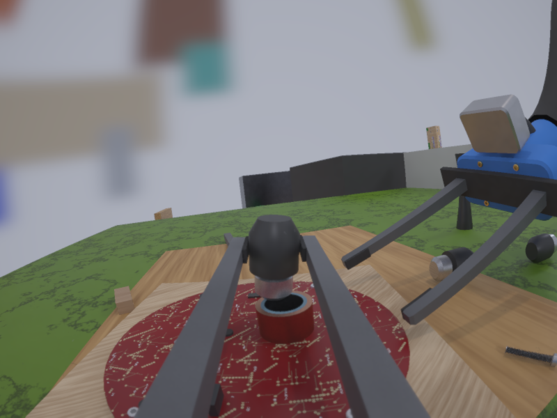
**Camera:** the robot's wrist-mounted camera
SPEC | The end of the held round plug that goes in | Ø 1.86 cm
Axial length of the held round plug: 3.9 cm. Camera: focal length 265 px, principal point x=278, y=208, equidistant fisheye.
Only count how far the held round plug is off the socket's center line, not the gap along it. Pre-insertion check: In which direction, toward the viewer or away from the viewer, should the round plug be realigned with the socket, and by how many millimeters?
Toward the viewer, 6.2 mm
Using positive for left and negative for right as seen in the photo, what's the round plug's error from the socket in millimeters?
+4.4 mm
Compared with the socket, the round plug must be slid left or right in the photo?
Right
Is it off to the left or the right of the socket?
left
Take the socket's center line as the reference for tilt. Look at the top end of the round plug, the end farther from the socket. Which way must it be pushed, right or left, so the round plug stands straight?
Left
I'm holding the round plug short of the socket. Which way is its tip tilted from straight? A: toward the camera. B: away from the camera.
B
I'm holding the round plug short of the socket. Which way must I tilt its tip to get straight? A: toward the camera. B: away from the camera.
A
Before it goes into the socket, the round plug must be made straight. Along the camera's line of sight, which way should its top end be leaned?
Away from the camera
